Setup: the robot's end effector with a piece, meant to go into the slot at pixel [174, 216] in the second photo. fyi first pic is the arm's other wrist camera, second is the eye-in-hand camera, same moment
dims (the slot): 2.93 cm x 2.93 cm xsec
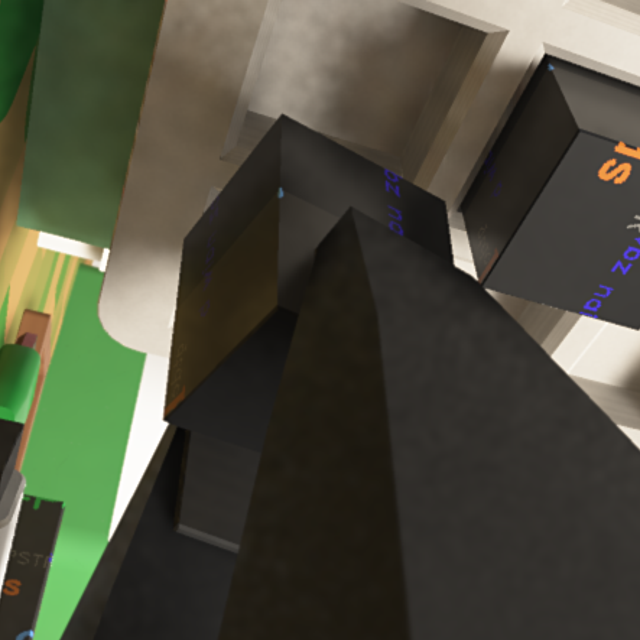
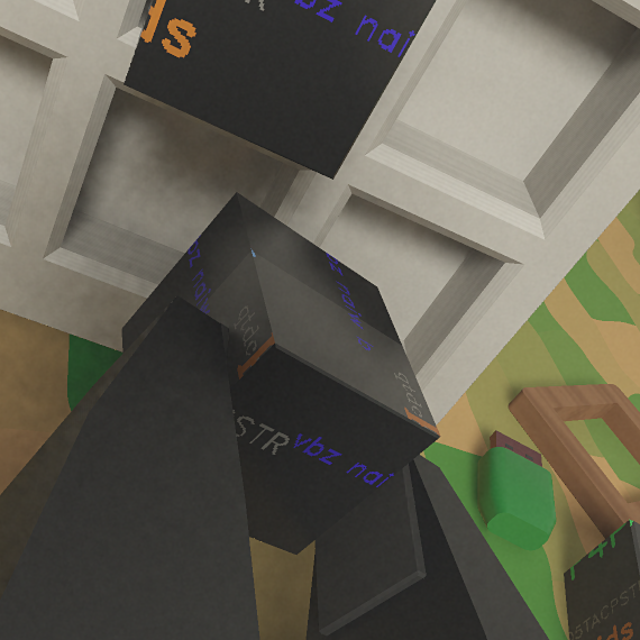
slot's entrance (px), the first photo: [356, 98]
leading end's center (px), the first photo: [311, 219]
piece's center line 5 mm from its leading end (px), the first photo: [311, 243]
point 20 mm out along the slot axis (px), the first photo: [362, 171]
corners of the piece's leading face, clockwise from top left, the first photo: [282, 111], [445, 199], [334, 302], [183, 237]
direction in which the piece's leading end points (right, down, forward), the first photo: [0.00, -0.80, 0.60]
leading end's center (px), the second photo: [250, 306]
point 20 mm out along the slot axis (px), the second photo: [162, 290]
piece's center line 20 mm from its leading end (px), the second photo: [271, 394]
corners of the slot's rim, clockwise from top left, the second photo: [114, 92], [300, 176], [223, 316], [57, 254]
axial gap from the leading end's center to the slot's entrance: 12.5 mm
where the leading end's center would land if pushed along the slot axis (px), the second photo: [252, 261]
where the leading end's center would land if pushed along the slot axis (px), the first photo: [310, 173]

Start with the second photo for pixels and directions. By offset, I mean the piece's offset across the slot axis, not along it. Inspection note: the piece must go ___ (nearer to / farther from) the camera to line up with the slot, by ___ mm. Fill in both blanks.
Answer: Nearer to, 6.5 mm

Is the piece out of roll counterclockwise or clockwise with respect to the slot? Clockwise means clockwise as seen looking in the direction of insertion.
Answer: clockwise

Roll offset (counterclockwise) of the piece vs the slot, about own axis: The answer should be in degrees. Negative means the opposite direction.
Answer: -15
